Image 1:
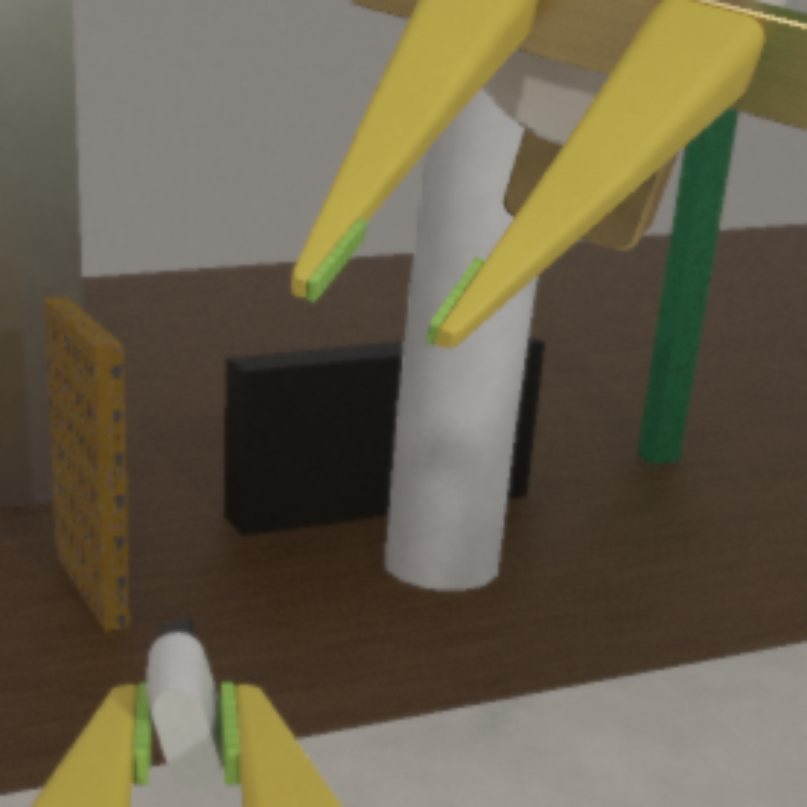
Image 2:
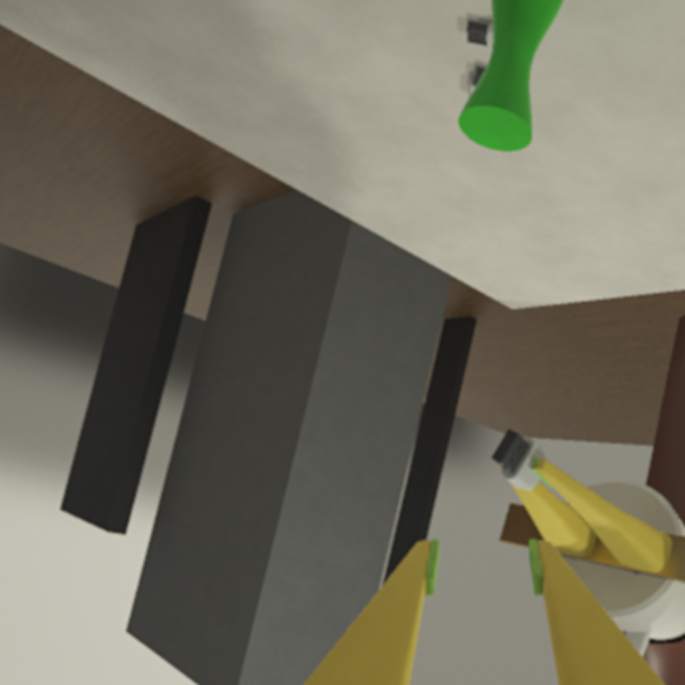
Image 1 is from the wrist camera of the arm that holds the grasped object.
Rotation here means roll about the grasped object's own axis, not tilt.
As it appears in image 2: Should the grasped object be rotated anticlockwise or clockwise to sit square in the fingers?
anticlockwise
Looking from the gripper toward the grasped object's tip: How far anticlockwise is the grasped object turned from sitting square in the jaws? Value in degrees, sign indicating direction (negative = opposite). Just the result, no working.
16
